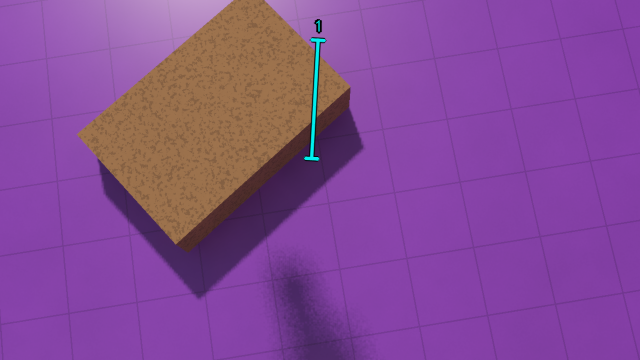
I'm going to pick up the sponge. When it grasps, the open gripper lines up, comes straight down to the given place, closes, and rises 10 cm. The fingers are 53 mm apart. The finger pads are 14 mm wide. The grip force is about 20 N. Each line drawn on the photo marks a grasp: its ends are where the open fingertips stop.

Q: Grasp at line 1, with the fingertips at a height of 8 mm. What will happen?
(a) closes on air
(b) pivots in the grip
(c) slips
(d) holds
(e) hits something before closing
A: c
